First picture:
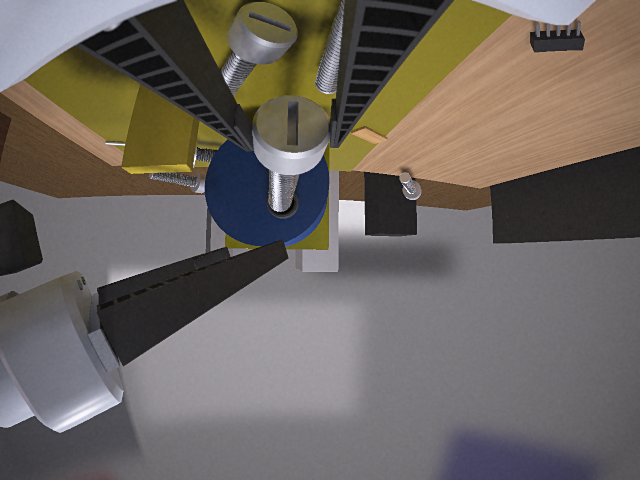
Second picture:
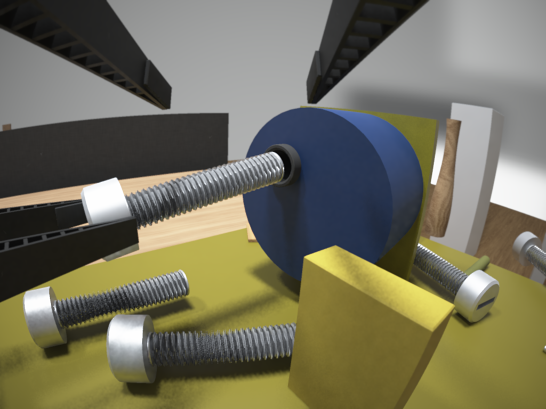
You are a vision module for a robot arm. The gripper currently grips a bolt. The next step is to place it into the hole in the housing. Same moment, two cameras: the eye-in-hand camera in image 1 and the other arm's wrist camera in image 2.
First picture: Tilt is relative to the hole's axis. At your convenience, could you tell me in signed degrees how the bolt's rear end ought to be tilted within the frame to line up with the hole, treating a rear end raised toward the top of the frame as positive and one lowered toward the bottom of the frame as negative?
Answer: -9.0°

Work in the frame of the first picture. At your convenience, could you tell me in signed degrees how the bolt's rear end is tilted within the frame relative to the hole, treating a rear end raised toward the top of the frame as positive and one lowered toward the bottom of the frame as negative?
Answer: +9.0°

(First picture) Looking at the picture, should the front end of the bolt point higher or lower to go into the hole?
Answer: higher

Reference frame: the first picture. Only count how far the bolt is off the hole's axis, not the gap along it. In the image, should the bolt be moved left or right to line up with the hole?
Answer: Right

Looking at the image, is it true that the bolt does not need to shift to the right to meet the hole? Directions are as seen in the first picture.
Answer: No

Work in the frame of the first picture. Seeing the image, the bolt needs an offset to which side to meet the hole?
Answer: The right

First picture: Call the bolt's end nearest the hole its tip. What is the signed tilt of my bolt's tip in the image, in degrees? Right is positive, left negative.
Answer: -10.9°
